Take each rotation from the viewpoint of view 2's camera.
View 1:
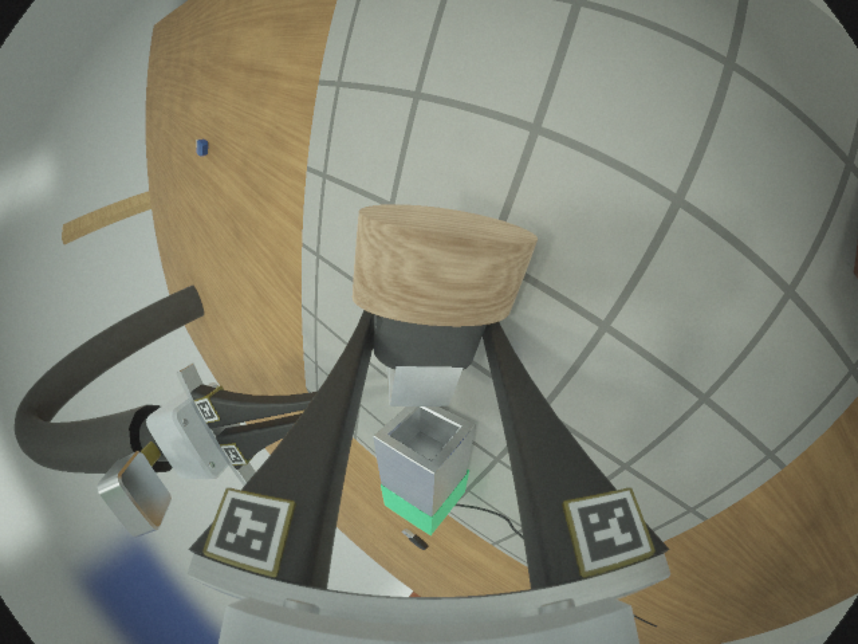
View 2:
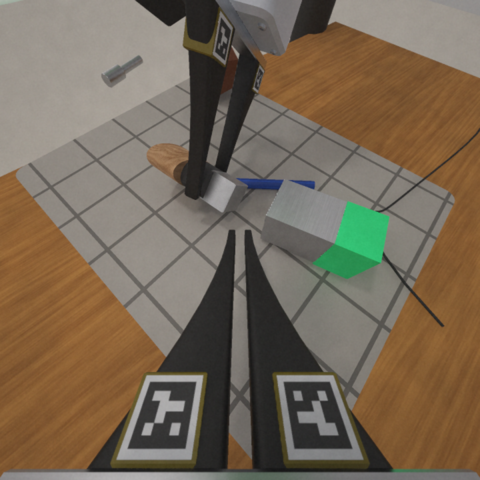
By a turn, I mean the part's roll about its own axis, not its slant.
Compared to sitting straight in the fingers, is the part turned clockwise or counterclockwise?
Clockwise
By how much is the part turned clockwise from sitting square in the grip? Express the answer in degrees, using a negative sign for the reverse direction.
9
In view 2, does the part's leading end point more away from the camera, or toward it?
Toward
